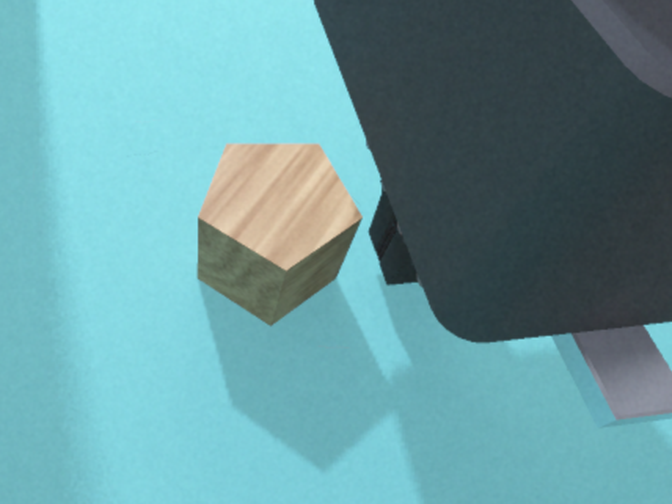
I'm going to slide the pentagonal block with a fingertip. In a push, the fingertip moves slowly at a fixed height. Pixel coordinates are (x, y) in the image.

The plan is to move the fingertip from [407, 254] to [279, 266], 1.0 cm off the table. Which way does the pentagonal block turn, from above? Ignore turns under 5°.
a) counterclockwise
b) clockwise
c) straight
b
